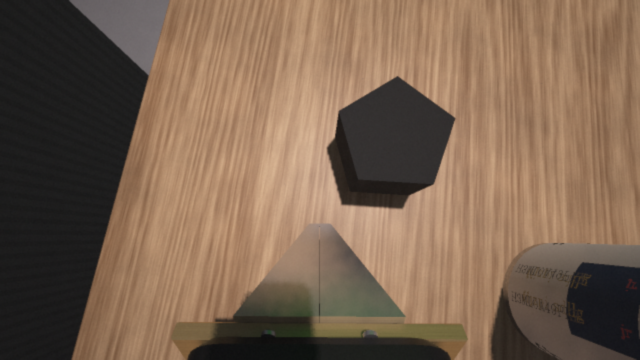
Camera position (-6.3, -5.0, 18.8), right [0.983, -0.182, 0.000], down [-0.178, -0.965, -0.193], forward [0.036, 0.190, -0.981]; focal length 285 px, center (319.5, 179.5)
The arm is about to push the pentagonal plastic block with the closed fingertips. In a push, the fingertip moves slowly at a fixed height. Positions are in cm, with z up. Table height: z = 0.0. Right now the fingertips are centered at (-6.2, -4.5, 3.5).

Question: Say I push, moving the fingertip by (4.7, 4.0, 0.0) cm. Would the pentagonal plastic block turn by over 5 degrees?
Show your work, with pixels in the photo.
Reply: The push goes from (319, 226) to (389, 140).
In the photo, it goes mostly up.
The center of mass is at (387, 144). Projected to the push's height, it's at (393, 136).
The push's line passes through the center of mass.
Pushing up, through the center of mass, slides it with almost no turn.
Answer: No.

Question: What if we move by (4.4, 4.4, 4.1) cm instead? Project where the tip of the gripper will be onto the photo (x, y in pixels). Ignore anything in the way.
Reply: (402, 100)

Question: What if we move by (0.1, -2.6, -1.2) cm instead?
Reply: (330, 272)

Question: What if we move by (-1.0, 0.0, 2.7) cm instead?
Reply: (296, 228)
